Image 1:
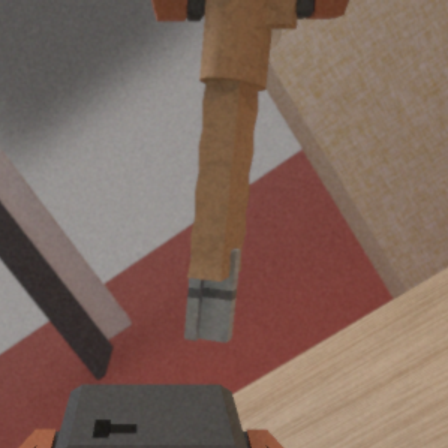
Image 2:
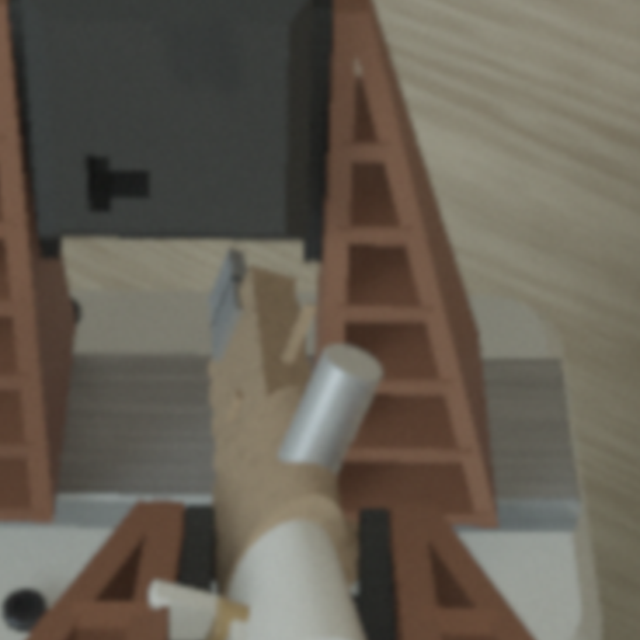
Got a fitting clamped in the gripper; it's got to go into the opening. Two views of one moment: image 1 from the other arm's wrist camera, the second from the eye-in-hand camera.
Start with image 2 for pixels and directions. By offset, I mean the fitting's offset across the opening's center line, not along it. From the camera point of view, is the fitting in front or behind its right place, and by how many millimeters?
Behind, 0.6 mm

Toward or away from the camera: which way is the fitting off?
Away from the camera

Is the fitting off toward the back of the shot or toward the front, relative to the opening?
Toward the back

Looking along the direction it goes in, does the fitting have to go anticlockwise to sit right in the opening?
Yes

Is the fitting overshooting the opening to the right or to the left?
right

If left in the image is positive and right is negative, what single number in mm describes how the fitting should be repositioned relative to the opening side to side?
+11.6 mm

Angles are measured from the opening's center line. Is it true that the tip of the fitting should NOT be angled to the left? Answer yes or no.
yes

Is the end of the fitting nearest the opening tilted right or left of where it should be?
left

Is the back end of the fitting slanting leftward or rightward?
It slants rightward.

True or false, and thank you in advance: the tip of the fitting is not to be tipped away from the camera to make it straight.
True

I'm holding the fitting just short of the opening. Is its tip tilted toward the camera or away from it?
Away from the camera.
